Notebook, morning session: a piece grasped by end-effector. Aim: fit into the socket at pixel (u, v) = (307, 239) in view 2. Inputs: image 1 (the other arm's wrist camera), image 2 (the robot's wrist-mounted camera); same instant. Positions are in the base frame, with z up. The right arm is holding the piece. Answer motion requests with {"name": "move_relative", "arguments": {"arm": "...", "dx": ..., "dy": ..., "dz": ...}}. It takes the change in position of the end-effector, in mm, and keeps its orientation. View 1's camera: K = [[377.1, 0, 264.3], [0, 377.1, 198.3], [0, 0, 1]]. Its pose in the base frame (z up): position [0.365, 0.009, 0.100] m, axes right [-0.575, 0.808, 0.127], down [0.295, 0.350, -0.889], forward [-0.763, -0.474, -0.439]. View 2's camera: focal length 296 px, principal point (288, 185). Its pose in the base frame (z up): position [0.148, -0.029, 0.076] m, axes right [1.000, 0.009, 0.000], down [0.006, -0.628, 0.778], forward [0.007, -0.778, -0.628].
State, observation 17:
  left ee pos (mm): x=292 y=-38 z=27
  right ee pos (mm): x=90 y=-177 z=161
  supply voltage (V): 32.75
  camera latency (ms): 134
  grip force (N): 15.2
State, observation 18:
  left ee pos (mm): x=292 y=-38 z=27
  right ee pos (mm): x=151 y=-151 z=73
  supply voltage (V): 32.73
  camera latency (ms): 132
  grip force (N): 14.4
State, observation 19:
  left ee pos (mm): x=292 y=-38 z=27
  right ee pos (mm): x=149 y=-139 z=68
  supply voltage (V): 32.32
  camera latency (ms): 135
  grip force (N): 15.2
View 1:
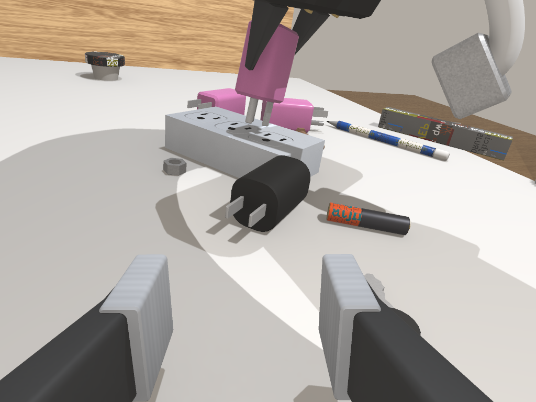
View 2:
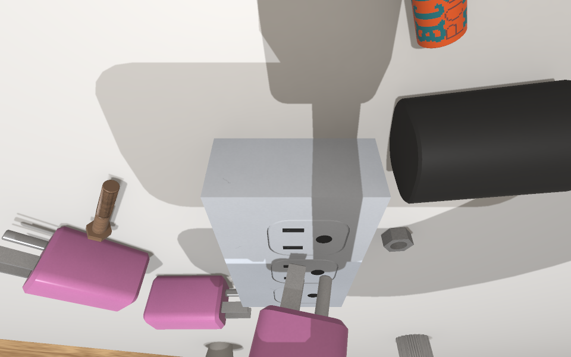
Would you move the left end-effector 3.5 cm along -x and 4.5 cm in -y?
{"name": "move_relative", "arguments": {"arm": "left", "dx": -35, "dy": -45, "dz": 0}}
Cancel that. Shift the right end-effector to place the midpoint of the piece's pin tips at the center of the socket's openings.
{"name": "move_relative", "arguments": {"arm": "right", "dx": -2, "dy": 15, "dz": -7}}
